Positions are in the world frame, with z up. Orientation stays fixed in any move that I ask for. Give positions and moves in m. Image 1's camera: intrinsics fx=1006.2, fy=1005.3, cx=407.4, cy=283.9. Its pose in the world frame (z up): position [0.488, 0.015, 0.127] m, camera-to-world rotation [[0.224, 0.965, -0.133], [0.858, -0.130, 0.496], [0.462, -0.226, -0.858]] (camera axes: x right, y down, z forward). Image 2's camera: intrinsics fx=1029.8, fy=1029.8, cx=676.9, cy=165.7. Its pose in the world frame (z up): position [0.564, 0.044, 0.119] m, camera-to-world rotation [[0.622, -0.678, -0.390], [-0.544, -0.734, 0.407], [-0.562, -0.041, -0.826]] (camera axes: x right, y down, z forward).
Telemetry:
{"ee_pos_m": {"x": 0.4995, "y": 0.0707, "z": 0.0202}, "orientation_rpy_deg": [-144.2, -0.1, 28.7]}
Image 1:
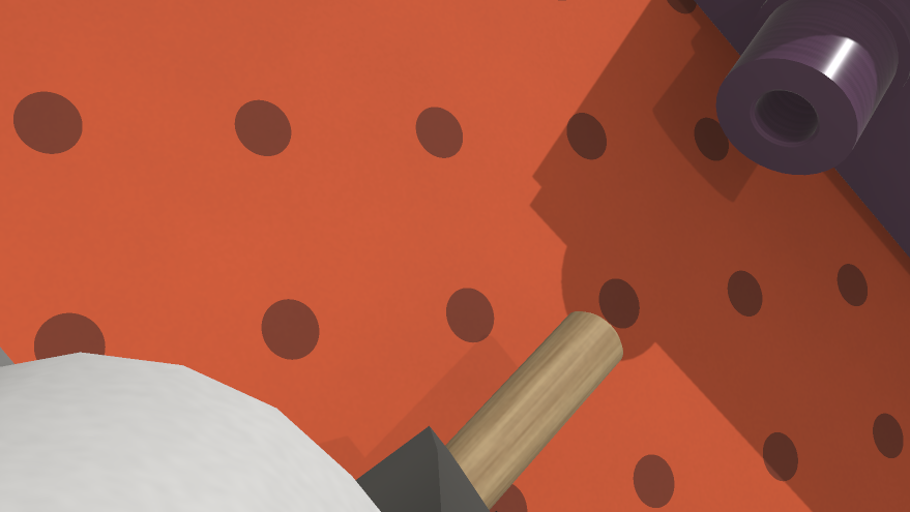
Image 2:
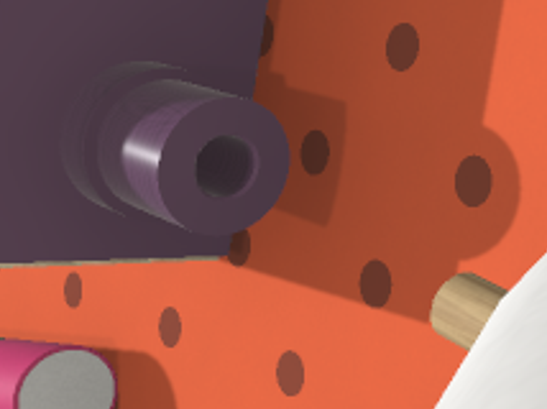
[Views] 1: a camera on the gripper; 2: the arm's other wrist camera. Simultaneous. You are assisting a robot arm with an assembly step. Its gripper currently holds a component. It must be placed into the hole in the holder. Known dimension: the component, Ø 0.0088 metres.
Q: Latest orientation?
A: [-144.2, -0.1, 28.7]
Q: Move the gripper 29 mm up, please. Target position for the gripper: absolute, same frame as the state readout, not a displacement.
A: {"x": 0.4995, "y": 0.0707, "z": 0.0492}
